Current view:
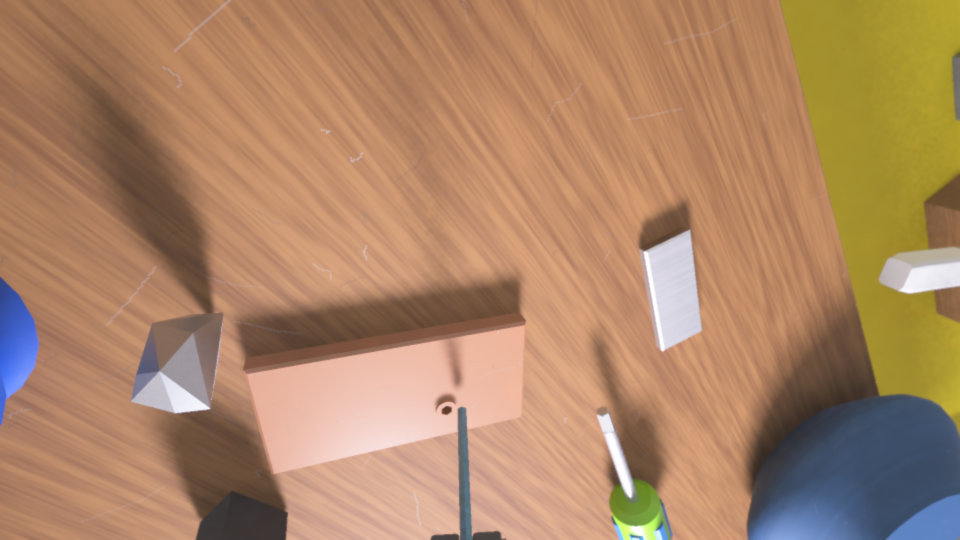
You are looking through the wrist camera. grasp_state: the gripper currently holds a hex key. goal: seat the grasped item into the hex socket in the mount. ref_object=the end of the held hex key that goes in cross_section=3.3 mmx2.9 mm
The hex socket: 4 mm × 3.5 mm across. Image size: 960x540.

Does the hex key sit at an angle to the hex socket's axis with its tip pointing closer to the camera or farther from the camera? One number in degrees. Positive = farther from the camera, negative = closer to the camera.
+4

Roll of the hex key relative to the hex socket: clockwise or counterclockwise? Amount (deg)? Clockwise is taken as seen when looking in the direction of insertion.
Can't tell exactly from this view: probably between 5° clockwise and 25° counterclockwise. A closer look or another angle would help.

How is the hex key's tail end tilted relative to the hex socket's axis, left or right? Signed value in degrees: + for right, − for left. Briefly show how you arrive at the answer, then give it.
Tip at (461, 409)
30 mm back along its center line: (464, 489)
If it were straight, that would be at (491, 485)
The difference has a component of 26.9 px left
At about 3.89 px/mm, that's 26.9 / 3.89 = 6.9 mm
Its tail end leans asin(6.9 / 30) = 13° that way, so its tip points right
=> -13
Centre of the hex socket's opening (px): (446, 410)
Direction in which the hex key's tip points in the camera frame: [-0.06, -0.42, 0.90]
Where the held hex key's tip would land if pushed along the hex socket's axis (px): (459, 405)
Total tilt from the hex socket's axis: 14°
